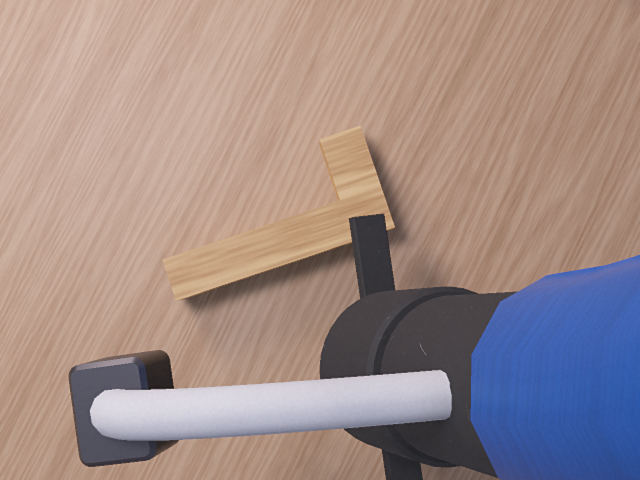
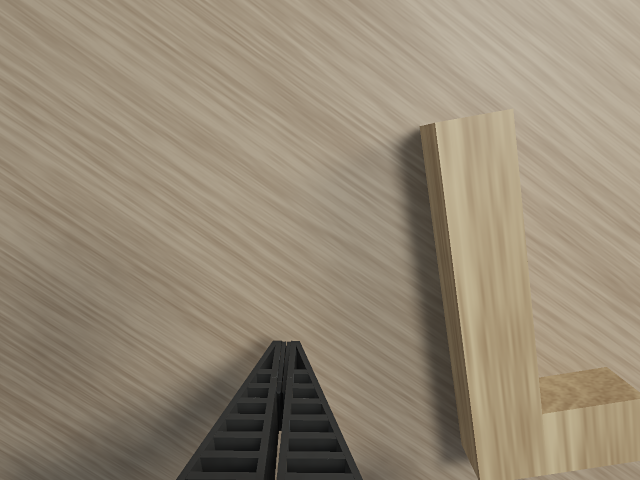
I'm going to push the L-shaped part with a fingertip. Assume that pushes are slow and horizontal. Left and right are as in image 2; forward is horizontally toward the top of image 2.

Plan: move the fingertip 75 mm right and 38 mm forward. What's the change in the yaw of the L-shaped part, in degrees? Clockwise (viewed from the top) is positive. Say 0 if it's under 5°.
33
